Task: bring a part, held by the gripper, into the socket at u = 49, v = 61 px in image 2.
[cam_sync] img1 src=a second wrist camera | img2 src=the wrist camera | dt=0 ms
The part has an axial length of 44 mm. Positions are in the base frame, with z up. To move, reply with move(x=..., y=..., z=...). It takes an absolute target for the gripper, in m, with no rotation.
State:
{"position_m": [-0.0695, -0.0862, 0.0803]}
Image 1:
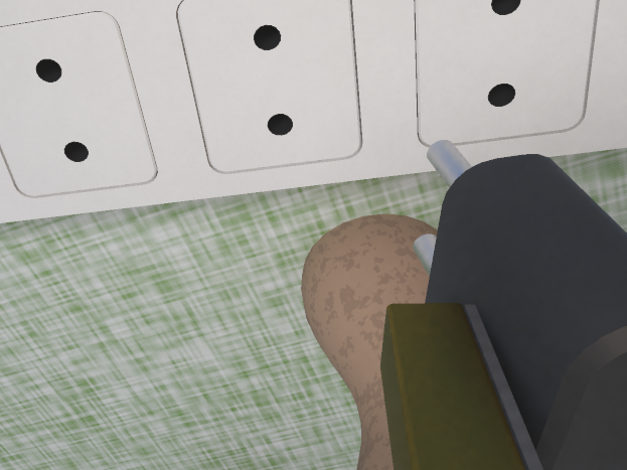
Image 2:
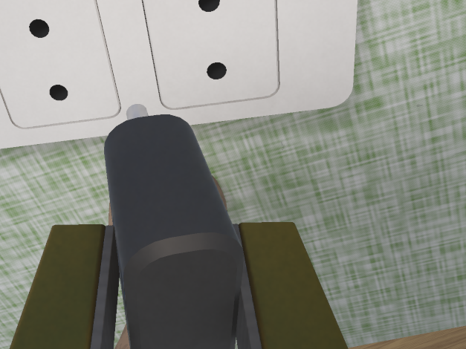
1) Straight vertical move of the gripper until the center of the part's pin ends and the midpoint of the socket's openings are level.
move(x=-0.0695, y=-0.0862, z=0.0532)
